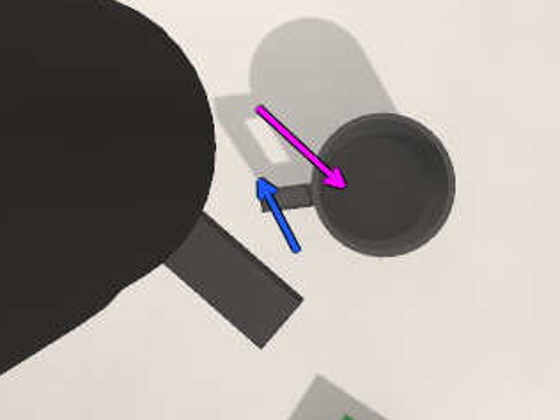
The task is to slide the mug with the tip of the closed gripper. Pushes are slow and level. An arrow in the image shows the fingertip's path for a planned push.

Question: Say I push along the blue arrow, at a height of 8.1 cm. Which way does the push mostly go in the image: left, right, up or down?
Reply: up

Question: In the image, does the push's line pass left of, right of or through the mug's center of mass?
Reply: Left of it

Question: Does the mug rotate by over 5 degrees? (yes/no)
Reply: yes
